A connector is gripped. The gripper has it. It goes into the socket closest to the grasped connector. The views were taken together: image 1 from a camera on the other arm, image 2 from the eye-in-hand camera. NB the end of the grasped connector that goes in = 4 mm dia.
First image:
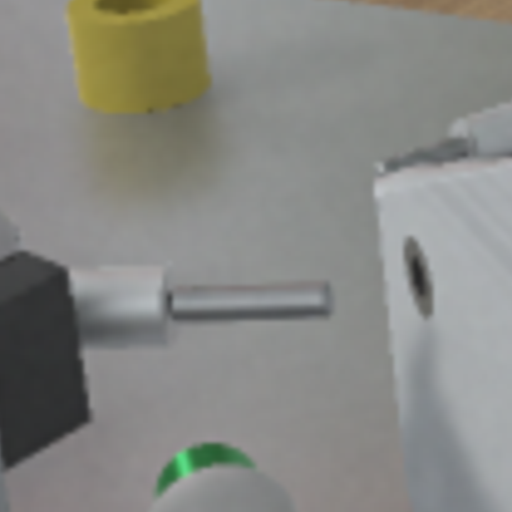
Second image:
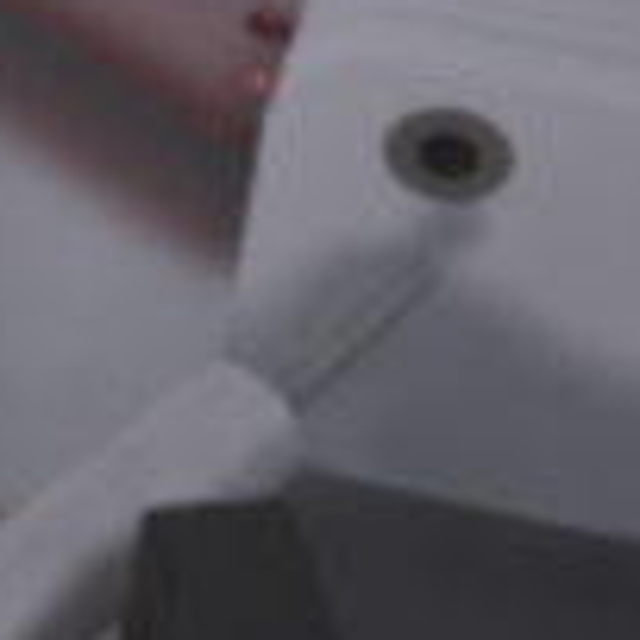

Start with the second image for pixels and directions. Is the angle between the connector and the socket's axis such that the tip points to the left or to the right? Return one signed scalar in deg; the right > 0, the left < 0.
26
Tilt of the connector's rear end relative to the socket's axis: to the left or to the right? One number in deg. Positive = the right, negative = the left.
-26
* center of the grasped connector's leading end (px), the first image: (331, 299)
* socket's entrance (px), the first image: (419, 277)
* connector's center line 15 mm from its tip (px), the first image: (197, 304)
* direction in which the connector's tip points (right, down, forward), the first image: [1.00, -0.04, -0.09]
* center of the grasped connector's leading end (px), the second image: (421, 262)
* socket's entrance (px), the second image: (448, 156)
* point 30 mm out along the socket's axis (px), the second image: (355, 490)
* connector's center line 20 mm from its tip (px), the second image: (225, 437)
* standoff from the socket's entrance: 10.2 mm
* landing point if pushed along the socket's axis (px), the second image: (448, 158)
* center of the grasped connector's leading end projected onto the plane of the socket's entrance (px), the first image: (419, 279)
